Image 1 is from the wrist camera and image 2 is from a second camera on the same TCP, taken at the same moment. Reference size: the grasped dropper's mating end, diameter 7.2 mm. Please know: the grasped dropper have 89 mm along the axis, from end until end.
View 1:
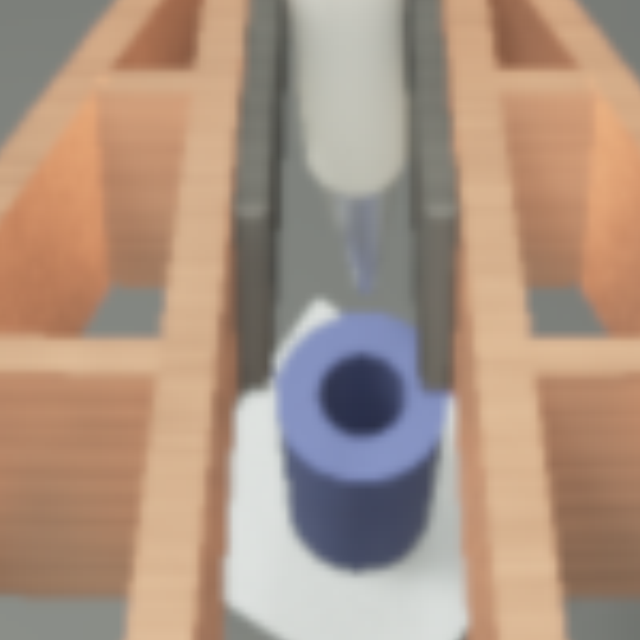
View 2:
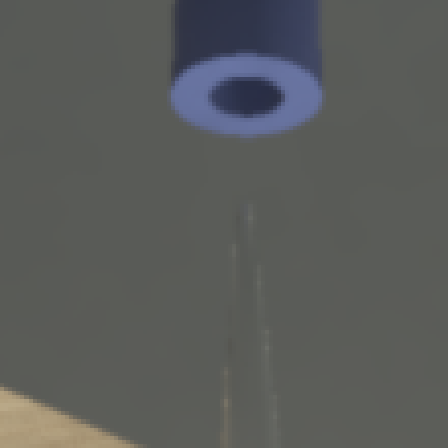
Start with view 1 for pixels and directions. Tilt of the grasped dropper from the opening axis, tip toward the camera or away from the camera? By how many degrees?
away, 3 degrees
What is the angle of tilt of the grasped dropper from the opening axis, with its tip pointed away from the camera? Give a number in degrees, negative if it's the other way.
3
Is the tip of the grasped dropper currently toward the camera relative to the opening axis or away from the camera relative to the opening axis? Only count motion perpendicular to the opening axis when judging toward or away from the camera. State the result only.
away
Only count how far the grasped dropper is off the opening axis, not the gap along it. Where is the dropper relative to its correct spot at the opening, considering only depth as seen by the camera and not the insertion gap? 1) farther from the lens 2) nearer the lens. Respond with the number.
1
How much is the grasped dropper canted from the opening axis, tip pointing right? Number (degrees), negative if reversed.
2
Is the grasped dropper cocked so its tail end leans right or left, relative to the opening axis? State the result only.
left
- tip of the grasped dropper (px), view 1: (366, 286)
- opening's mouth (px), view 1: (362, 395)
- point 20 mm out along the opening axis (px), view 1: (363, 332)
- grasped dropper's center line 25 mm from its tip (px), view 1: (360, 200)
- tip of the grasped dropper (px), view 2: (244, 206)
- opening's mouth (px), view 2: (246, 97)
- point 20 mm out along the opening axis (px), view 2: (245, 248)
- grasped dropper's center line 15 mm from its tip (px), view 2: (247, 319)
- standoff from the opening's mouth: 10.5 mm
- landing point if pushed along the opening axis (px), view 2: (244, 131)
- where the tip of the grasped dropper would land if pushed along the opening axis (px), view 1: (365, 321)
